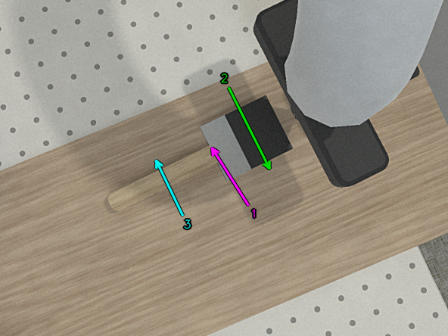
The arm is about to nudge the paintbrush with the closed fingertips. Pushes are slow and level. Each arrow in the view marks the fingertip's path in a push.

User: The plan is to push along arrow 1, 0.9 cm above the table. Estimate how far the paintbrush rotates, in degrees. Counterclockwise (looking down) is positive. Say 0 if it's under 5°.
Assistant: 0
